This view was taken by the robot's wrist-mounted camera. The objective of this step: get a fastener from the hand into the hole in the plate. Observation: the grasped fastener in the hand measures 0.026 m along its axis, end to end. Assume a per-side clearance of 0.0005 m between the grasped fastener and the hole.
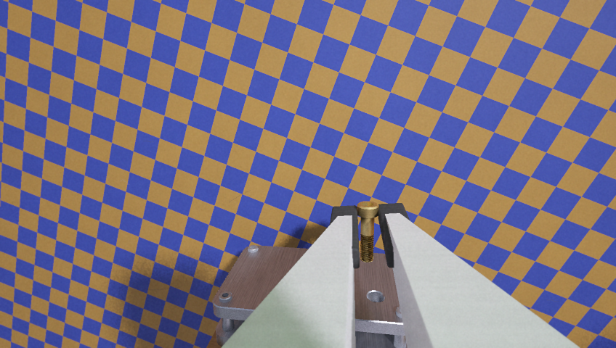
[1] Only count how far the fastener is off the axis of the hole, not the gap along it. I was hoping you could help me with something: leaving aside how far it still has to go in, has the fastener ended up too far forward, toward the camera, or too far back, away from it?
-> back

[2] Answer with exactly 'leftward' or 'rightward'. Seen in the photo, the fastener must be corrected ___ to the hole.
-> rightward

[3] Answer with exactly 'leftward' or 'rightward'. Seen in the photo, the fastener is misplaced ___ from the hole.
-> leftward

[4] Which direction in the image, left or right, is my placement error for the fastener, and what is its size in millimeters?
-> Left, 4.9 mm

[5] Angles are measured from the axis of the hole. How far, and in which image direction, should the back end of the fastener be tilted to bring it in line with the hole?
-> 2° to the right

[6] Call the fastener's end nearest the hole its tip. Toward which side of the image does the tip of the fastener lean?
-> Right

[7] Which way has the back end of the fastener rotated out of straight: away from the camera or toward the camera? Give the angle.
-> Away from the camera, 2°

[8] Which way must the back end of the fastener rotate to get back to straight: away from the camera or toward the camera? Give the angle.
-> Toward the camera, 2°

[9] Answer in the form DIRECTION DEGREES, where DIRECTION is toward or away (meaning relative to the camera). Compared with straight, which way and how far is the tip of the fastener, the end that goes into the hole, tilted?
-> toward 2
